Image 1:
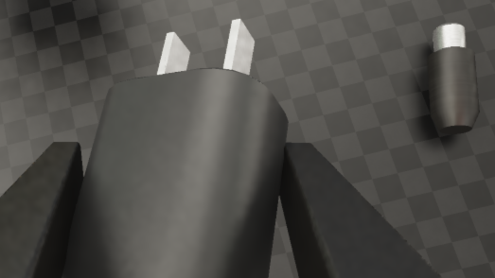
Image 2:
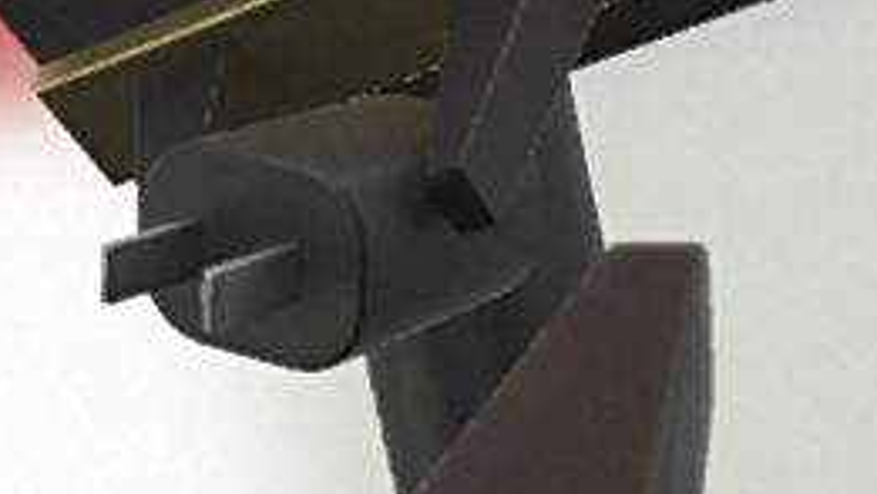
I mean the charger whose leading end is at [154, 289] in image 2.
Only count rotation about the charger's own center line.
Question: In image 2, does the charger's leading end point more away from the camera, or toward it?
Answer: toward
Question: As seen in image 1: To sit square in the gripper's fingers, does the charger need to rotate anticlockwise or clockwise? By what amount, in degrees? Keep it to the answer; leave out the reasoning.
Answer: clockwise, 28 deg
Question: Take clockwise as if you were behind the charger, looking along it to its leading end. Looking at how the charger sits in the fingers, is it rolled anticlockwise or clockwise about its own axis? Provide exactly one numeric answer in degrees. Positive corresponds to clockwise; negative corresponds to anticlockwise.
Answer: -28
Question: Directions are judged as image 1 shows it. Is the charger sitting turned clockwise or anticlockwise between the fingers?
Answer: anticlockwise
